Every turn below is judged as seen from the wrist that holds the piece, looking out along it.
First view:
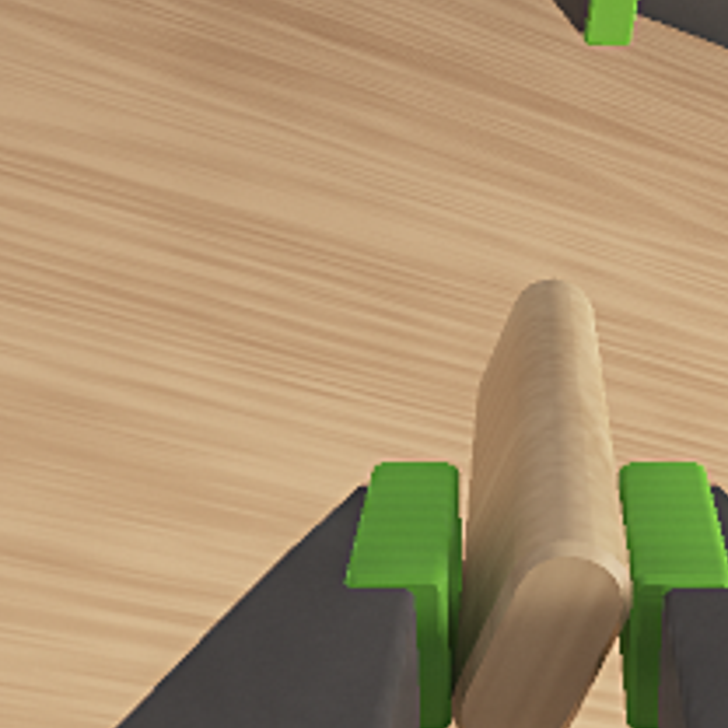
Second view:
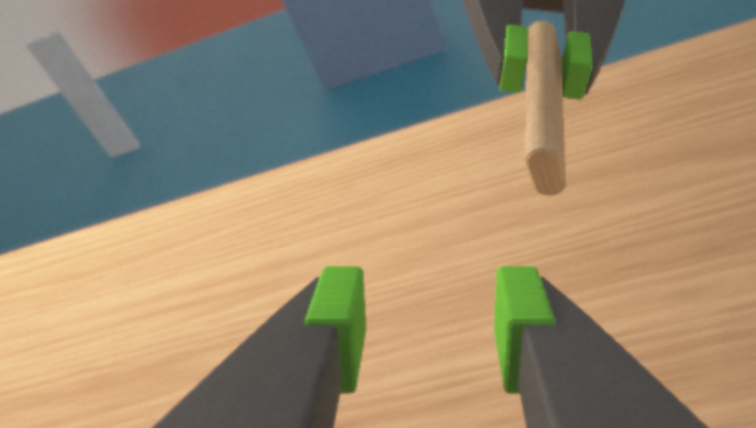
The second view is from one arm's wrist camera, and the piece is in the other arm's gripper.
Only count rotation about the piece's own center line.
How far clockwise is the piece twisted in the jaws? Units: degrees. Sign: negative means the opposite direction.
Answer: 23
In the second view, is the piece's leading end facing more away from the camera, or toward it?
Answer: Toward
